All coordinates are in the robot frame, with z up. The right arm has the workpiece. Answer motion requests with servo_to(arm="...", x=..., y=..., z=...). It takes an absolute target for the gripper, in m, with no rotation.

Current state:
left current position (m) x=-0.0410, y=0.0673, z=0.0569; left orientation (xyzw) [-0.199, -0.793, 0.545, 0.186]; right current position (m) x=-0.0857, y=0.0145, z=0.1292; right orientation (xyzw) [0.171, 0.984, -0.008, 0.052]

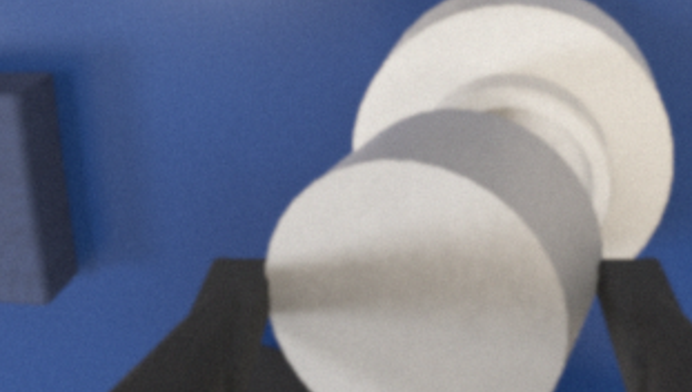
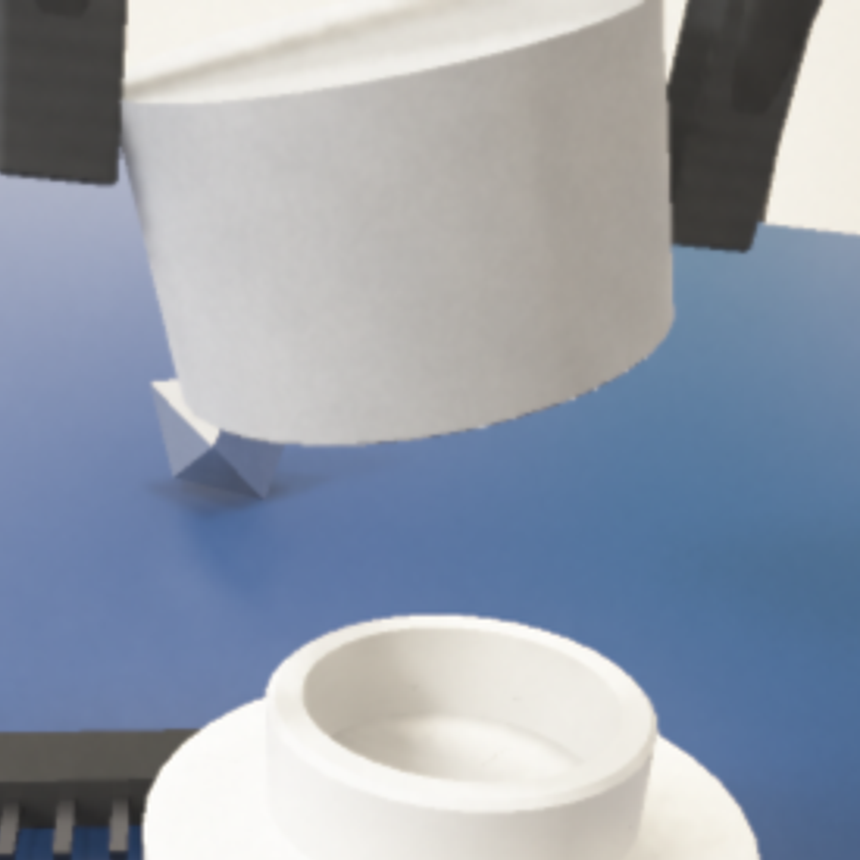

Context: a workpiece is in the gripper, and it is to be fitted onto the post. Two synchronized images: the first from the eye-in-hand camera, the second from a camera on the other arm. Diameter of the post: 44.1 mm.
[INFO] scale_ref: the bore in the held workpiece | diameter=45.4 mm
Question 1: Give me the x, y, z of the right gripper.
x=-0.0857, y=0.0145, z=0.1292

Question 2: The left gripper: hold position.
servo_to(arm="left", x=-0.0410, y=0.0673, z=0.0569)
